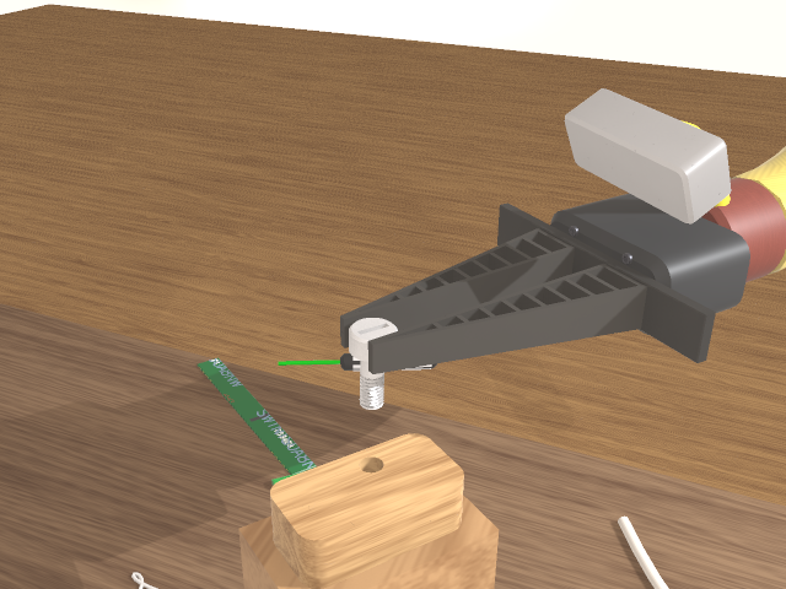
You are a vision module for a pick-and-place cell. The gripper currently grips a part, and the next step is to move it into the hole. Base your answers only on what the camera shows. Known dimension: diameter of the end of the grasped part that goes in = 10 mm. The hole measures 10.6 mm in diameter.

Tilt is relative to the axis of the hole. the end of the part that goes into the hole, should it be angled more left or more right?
right
